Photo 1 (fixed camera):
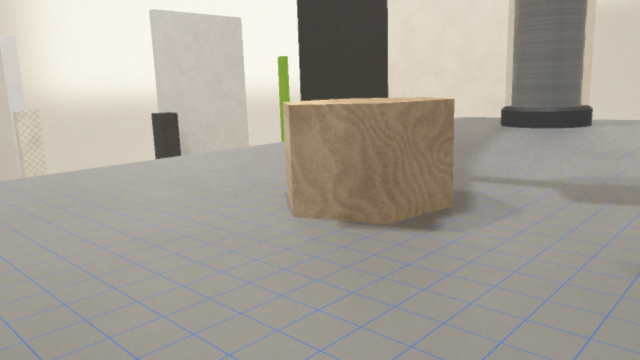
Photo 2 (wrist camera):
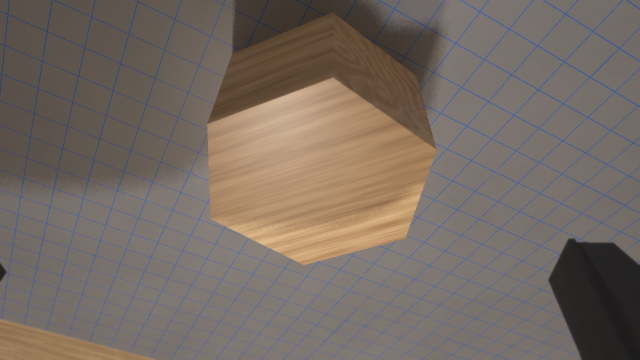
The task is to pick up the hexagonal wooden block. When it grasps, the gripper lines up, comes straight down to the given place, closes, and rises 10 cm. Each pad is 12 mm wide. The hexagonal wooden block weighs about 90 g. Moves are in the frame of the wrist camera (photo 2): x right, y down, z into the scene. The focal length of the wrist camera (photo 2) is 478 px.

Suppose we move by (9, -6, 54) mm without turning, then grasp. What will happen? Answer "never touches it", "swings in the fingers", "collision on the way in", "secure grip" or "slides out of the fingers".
never touches it

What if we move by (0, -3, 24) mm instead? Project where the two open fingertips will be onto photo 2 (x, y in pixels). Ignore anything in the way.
(62, 224) and (506, 229)

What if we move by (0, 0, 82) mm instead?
(149, 217) and (443, 221)

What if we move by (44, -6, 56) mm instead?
(264, 203) and (610, 207)

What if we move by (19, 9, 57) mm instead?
(182, 252) and (526, 257)

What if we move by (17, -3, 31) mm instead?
(146, 219) and (563, 224)
